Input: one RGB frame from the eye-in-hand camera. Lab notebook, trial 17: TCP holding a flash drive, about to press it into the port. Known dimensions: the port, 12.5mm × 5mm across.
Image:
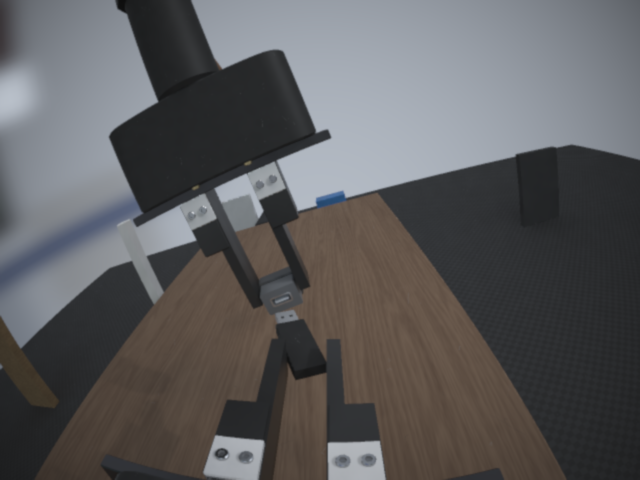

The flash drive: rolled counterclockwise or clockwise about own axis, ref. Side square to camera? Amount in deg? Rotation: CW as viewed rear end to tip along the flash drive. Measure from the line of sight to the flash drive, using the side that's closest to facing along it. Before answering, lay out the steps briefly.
Across its tip, its midline runs from (275, 315) to (294, 312)
Square to the camera, that would run from (275, 318) to (293, 310)
So it's rolled about 16° clockwise
Final answer: Clockwise, 16°

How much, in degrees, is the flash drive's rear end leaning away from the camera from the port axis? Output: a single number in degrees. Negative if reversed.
3

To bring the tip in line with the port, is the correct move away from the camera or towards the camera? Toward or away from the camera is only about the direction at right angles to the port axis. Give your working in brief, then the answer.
Tip at (284, 314), port at (281, 299)
Gap along the axis ≈ 13.7 mm
Pushed straight in, it lands at (284, 302)
Its miss has a component of 3.2 px away from the camera
Scale that way ≈ 1.32 px/mm
Offset = 3.2 / 1.32 = 2.4 mm
Final answer: Towards

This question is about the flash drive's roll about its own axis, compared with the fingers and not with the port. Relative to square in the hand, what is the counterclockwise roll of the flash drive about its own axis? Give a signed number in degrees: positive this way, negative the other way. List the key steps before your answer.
Across its tip, its midline runs from (275, 315) to (294, 312)
Square in the fingers, that would run from (275, 316) to (294, 312)
So it's rolled about 1° clockwise
Final answer: -1

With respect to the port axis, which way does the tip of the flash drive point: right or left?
Left

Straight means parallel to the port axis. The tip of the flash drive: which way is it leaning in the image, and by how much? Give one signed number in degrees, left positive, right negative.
13°

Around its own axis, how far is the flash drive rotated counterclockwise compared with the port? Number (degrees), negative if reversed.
-21
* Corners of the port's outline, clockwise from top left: (271, 299), (288, 293), (291, 299), (274, 305)
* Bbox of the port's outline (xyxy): [271, 293, 291, 305]
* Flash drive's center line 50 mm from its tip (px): (310, 370)
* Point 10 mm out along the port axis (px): (281, 307)
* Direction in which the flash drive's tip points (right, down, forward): [-0.34, -0.38, 0.86]
